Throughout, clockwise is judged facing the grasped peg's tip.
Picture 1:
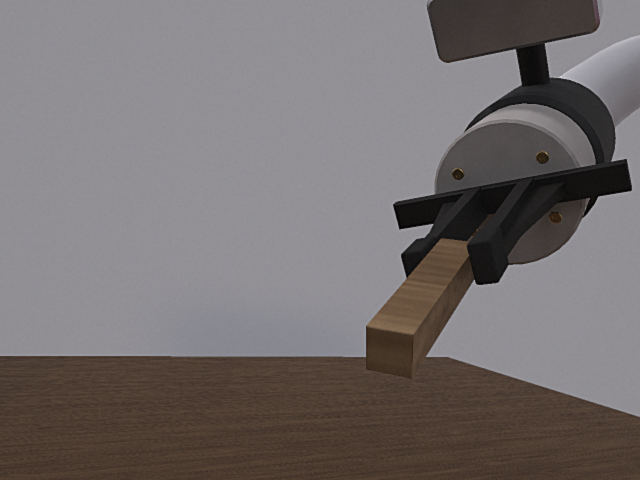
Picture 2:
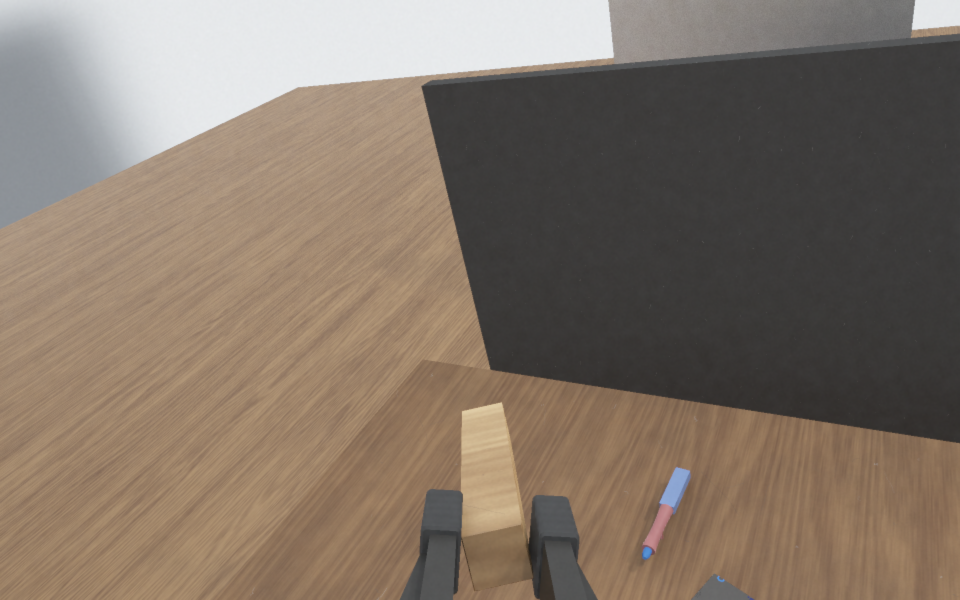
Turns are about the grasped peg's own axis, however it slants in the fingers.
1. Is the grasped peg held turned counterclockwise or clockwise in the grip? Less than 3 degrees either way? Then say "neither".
Clockwise

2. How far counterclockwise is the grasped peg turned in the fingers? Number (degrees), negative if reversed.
-16
